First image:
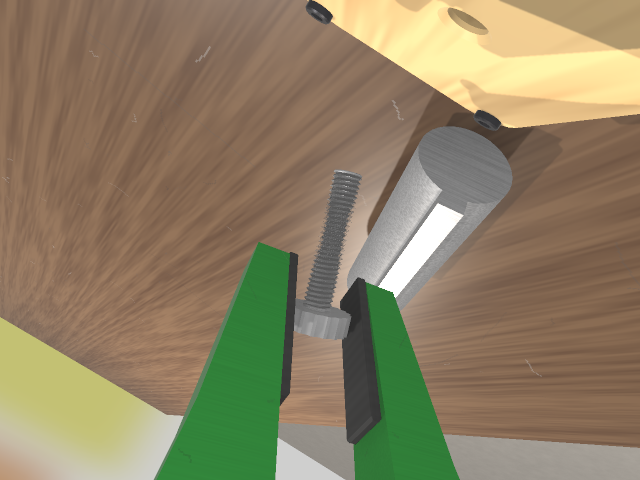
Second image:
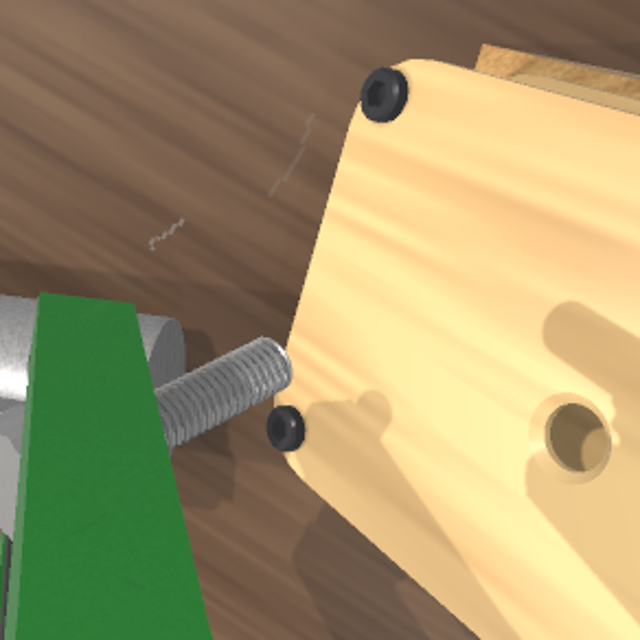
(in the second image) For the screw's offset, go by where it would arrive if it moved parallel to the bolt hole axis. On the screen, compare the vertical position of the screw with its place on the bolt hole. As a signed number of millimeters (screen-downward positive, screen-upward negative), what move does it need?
+9.8 mm
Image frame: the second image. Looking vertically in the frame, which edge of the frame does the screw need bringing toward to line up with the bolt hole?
The bottom edge
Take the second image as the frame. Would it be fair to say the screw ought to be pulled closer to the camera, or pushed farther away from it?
pulled
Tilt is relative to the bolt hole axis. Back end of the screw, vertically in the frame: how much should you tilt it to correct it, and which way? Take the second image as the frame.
20°, up
